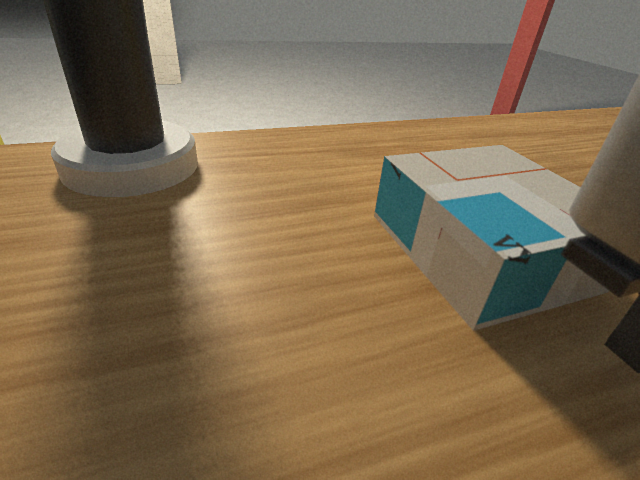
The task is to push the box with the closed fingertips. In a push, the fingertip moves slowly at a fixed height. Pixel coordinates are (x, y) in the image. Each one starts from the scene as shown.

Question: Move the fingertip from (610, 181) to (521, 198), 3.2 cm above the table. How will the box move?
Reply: It slides along with almost no turn.

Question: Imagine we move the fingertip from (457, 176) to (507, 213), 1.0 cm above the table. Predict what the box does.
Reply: It slides, and turns clockwise by about 15° (seen from above).

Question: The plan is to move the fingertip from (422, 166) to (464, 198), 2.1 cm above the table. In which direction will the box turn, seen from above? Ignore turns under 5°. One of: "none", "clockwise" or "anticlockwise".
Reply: none
